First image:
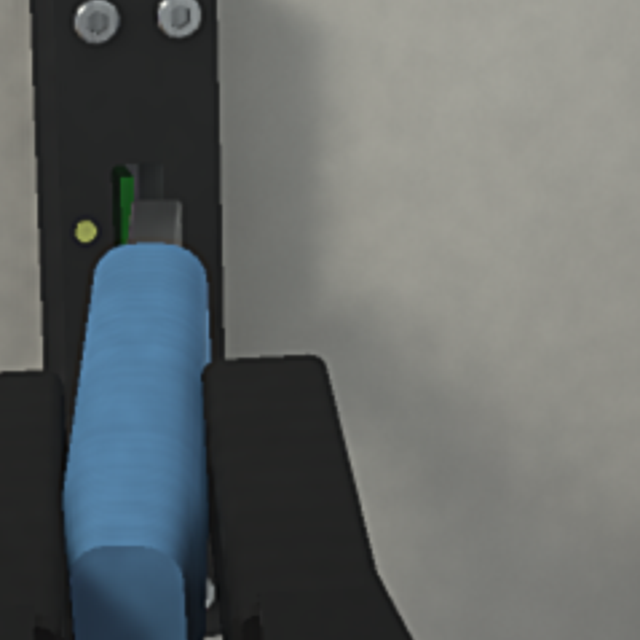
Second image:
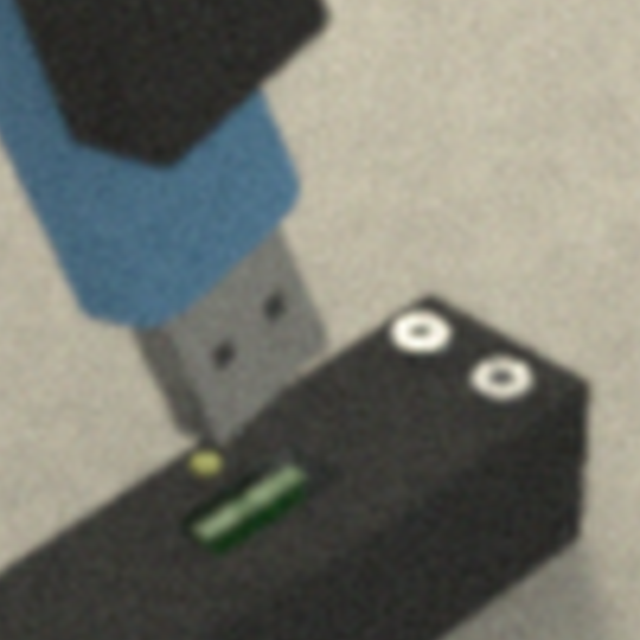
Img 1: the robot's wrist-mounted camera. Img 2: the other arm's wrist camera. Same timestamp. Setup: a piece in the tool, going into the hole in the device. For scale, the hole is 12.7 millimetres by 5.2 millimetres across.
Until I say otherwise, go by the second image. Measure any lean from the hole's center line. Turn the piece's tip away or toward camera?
away
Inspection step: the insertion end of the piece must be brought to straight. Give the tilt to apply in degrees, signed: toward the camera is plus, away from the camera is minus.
-4°
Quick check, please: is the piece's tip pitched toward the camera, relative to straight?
Yes
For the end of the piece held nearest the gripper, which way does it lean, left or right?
left
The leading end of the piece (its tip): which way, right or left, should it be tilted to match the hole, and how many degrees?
Left, 19°
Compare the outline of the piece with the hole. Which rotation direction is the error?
Counterclockwise
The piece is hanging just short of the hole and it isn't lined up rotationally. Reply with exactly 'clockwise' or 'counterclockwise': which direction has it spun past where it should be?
counterclockwise
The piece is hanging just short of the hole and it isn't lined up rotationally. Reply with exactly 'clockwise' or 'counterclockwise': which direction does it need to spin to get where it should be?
clockwise
